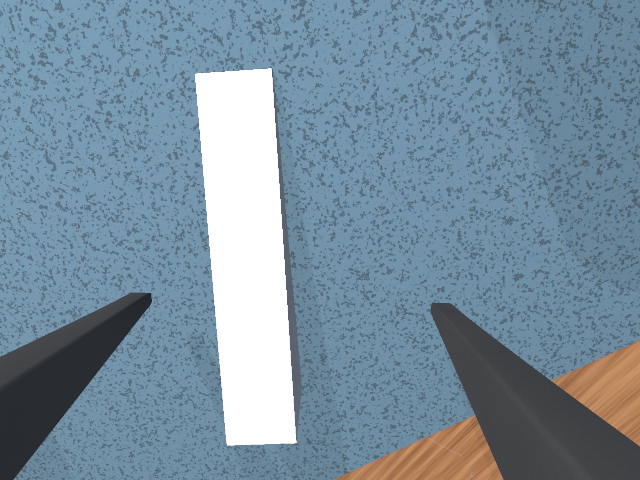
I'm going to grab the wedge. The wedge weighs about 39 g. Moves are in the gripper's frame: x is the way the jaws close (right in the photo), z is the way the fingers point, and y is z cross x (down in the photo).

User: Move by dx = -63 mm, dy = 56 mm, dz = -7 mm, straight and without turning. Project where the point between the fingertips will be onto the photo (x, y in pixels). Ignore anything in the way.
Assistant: (113, 443)

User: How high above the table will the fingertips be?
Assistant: 21 mm

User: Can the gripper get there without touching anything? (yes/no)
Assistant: no

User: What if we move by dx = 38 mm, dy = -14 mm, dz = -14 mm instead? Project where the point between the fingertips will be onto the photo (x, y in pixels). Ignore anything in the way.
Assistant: (420, 284)
